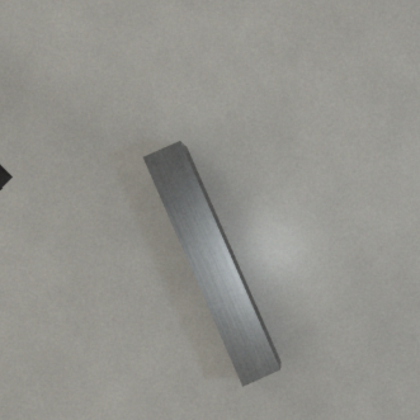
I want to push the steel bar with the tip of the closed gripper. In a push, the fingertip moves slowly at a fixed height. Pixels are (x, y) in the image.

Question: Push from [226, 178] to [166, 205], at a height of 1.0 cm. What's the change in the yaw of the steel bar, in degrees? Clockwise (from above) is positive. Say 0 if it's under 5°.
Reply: -22
